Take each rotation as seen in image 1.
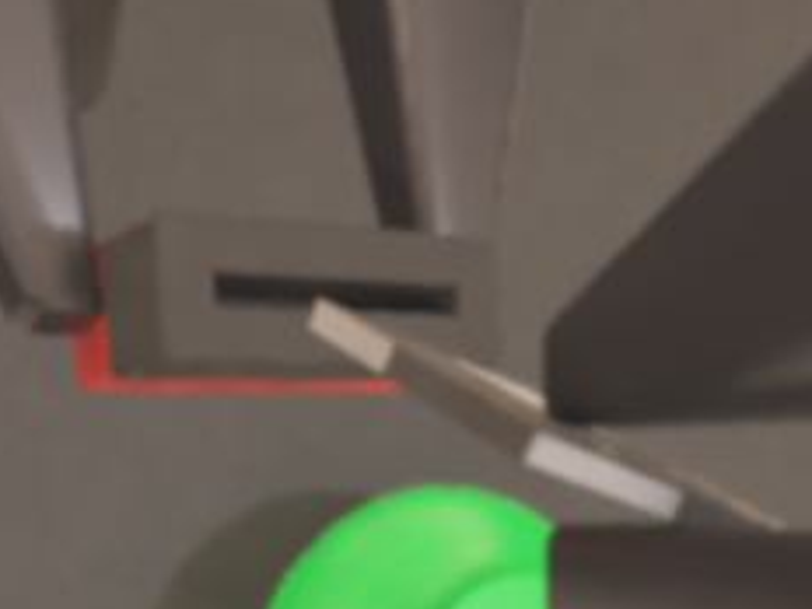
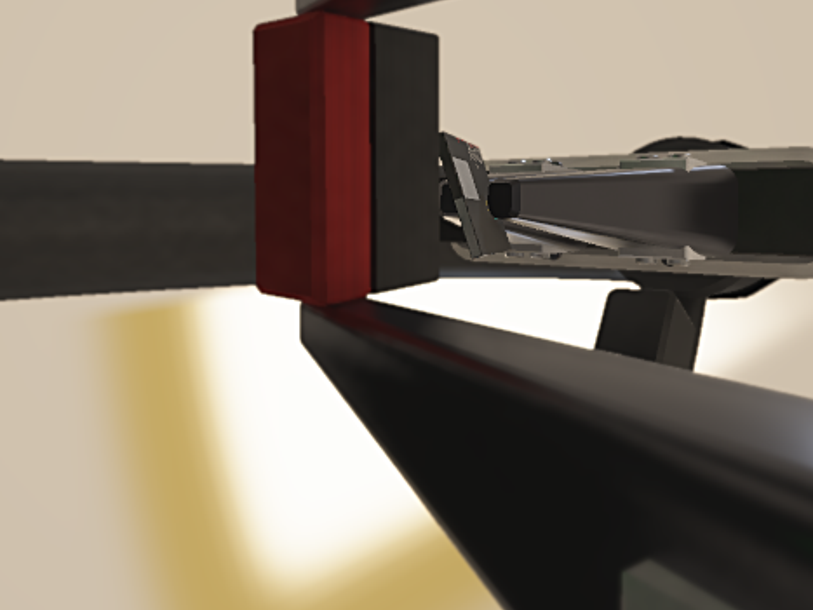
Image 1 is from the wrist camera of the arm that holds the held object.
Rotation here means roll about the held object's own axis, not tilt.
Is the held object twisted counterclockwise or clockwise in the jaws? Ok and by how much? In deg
clockwise, 18.3°
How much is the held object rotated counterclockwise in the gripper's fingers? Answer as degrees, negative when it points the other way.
-18.3
